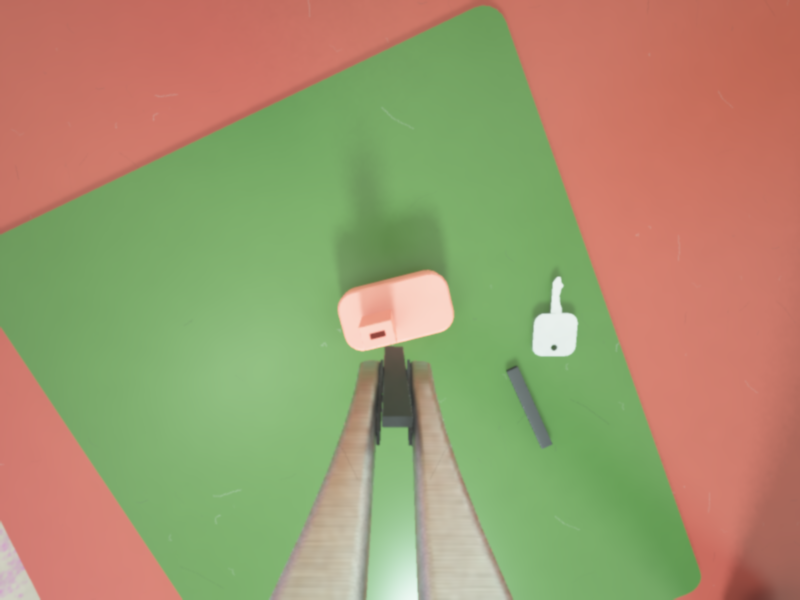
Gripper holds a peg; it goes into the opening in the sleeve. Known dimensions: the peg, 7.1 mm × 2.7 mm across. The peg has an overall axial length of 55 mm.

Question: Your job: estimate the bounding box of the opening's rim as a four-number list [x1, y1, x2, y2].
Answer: [369, 329, 386, 340]

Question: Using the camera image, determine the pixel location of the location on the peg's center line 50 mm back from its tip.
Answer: [396, 411]

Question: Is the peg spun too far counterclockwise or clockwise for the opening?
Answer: Clockwise

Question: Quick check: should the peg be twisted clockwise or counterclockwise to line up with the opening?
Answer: counterclockwise

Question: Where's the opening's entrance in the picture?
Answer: [377, 335]

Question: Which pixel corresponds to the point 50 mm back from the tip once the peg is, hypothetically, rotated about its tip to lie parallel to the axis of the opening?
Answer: [396, 411]

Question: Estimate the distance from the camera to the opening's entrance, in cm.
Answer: 16.5 cm

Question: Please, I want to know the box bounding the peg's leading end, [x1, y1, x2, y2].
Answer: [384, 346, 403, 353]

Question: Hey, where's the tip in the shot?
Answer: [393, 349]

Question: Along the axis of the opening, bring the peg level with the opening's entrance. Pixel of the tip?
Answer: [392, 331]

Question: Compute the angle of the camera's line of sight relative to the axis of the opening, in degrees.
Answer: 15 deg

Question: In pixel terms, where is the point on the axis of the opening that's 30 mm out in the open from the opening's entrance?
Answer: [375, 355]

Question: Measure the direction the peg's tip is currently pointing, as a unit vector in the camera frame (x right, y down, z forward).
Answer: [-0.03, -0.16, 0.99]

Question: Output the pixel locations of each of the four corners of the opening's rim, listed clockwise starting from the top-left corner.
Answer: [369, 333], [384, 329], [386, 336], [370, 340]

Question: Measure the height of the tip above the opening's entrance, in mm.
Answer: 27.3 mm
